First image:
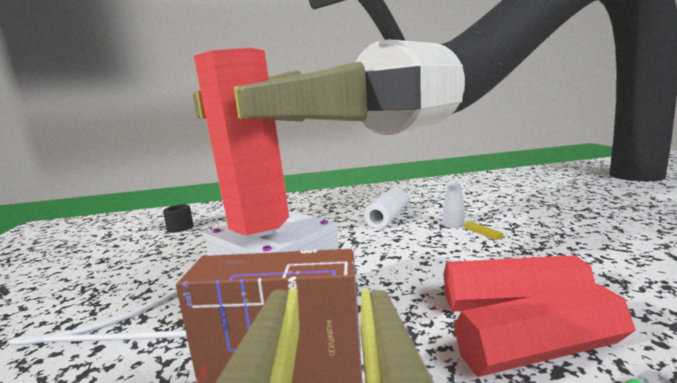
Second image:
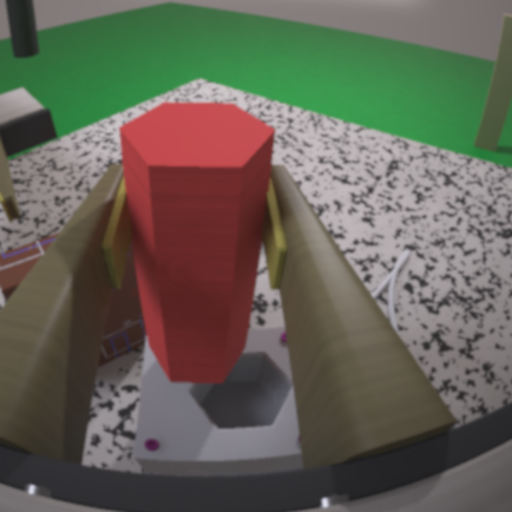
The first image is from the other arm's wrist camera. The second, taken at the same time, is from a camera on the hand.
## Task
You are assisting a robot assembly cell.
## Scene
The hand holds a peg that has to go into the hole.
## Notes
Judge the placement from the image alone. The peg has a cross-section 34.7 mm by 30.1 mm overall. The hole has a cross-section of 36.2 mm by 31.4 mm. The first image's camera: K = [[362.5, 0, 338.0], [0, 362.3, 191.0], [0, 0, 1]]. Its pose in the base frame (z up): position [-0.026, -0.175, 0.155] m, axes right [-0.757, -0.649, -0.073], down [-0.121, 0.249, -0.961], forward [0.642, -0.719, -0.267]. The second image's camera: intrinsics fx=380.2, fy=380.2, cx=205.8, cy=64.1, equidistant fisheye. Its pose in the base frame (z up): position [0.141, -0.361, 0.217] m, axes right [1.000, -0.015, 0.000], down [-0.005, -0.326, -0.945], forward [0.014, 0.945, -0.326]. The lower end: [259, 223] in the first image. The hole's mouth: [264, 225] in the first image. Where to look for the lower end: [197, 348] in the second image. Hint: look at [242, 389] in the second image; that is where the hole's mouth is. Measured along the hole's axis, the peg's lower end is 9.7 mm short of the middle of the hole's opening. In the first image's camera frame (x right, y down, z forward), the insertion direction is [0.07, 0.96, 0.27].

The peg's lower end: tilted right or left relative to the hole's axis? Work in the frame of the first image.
right
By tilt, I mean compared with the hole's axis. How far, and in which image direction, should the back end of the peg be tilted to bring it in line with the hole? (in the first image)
2° to the right
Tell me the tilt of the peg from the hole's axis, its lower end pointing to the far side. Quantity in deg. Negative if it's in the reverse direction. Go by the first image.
0
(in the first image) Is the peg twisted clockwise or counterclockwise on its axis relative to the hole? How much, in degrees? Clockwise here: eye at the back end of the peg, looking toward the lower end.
clockwise, 1°
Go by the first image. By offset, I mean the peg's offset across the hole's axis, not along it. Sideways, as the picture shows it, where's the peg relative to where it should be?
Too far left
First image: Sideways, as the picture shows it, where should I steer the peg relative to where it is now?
Further right
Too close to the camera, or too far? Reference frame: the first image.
Too close.
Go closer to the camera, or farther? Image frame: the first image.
Farther.
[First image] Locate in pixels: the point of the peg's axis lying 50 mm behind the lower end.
[244, 135]
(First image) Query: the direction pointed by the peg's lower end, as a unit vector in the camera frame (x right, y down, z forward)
[0.10, 0.95, 0.28]
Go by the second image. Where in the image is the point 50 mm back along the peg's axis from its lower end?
[196, 260]
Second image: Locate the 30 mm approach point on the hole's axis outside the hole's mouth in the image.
[249, 355]
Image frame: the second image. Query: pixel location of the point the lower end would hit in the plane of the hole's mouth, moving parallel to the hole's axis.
[197, 359]
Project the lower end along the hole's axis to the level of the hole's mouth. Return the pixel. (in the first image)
[261, 238]
